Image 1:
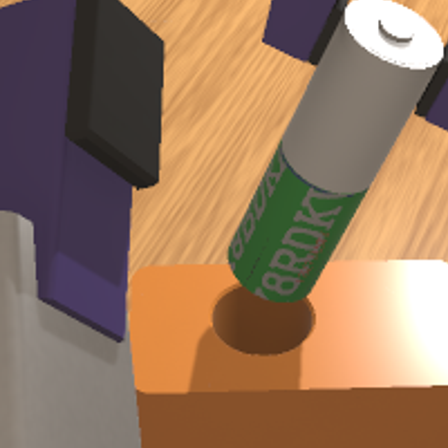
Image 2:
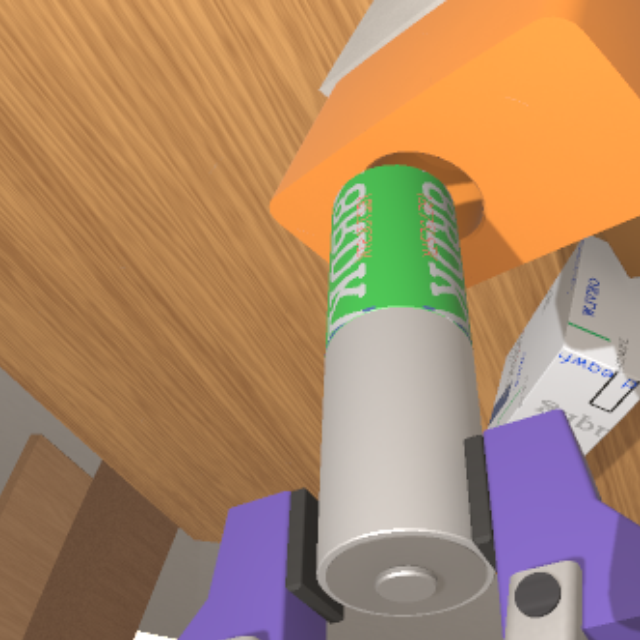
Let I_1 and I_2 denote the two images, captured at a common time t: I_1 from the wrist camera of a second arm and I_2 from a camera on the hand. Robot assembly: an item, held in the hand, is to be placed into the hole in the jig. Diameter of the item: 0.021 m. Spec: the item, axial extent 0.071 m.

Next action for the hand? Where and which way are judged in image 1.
Swing the item's back end 18 degrees left and 5 degrees to the far side, pivoting on its tip. Shift the item 1 mm left and 6 mm to the near side. Then slide it straight in.
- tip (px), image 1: (271, 266)
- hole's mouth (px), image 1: (262, 316)
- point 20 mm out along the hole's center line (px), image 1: (265, 247)
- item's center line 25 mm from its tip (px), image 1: (311, 190)
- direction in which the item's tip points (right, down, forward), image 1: [-0.33, 0.76, 0.56]
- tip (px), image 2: (393, 214)
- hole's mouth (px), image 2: (421, 202)
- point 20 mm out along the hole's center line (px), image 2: (392, 280)
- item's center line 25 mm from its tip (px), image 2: (397, 312)
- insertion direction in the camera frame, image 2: [0.29, -0.87, 0.39]
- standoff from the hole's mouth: 10 mm
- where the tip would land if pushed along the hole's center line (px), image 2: (408, 178)
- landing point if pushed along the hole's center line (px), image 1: (269, 298)
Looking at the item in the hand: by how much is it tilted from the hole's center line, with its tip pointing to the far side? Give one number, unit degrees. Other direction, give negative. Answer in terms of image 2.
12
